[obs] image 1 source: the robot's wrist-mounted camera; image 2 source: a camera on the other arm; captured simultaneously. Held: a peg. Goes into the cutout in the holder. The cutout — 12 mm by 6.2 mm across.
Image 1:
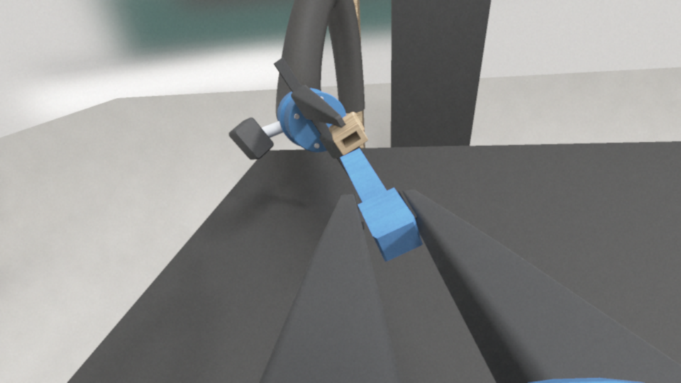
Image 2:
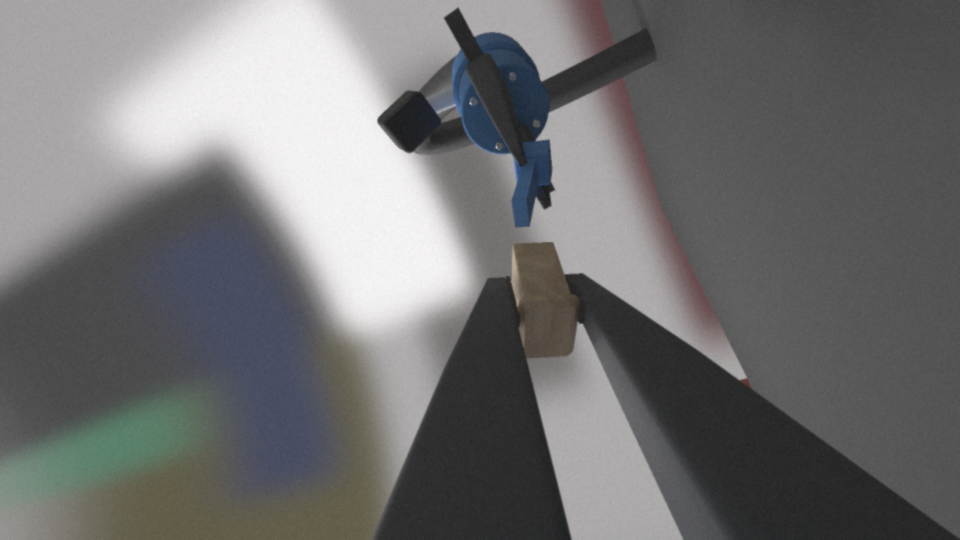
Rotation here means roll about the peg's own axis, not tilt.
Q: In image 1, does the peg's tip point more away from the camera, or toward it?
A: away
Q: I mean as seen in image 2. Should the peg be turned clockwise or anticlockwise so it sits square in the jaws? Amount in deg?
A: 19° anticlockwise
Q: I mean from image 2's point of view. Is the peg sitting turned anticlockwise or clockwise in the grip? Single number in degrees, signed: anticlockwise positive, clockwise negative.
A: -19
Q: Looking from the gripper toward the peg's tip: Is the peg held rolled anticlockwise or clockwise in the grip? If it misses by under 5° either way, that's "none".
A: anticlockwise
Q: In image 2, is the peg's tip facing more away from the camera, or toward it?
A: toward
